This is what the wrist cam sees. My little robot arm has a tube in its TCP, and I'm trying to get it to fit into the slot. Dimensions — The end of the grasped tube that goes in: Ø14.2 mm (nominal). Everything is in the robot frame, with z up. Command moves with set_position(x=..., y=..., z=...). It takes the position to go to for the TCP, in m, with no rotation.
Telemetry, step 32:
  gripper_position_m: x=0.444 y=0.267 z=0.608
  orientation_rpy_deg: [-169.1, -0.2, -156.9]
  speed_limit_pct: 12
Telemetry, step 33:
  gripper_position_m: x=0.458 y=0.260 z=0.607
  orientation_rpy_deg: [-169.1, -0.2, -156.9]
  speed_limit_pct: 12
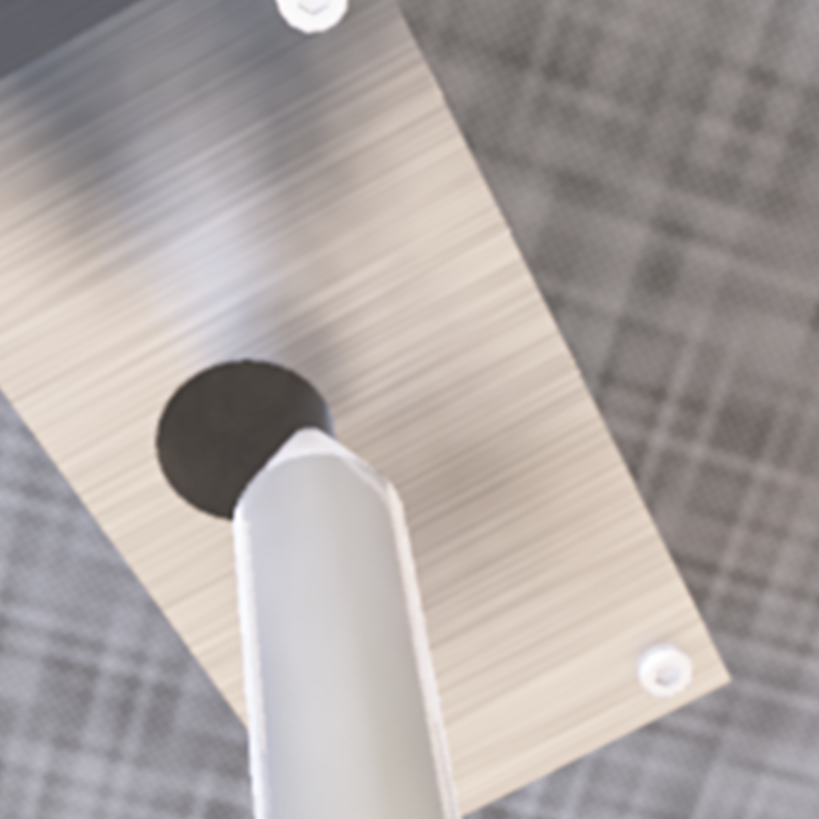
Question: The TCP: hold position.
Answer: set_position(x=0.458, y=0.260, z=0.607)

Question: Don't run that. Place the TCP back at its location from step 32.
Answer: set_position(x=0.444, y=0.267, z=0.608)

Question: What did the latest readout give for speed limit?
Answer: 12%
